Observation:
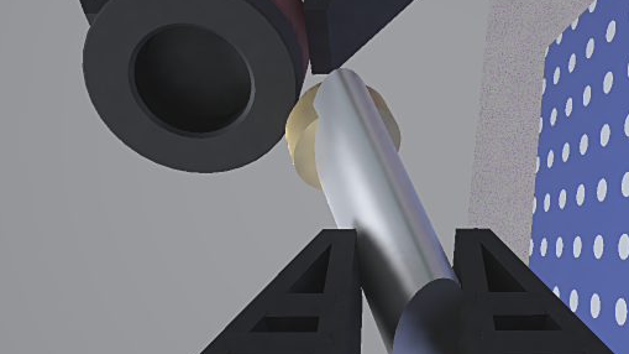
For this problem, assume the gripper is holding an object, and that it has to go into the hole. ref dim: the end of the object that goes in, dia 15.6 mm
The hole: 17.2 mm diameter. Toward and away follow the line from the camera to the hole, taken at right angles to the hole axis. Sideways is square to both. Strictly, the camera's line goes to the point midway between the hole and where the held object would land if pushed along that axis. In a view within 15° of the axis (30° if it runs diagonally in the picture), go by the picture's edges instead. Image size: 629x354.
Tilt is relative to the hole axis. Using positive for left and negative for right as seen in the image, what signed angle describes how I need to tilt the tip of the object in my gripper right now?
-21°

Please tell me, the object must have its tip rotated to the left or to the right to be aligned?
To the right.

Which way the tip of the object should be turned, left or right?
It should be turned to the right.

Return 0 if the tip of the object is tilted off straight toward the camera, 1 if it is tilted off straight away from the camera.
0

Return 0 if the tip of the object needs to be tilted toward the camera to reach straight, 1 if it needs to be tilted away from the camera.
1

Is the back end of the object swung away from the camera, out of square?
Yes

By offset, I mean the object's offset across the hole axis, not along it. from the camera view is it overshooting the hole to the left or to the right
to the right

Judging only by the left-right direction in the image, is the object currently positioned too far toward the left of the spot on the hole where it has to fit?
No
